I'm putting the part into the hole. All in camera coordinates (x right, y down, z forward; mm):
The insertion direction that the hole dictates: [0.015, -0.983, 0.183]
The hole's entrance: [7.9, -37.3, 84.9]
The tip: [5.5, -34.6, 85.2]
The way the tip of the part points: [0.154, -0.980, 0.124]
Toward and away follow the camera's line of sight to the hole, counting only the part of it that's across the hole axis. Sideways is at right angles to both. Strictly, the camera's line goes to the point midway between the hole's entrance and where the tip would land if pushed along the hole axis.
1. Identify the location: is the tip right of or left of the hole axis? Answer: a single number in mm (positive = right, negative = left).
-2.4

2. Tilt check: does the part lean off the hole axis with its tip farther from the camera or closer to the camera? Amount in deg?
Closer, 3°

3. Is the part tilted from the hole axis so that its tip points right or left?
Right

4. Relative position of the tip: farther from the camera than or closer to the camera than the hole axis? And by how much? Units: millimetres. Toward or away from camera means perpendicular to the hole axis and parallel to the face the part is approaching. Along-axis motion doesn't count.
Farther, 0.6 mm
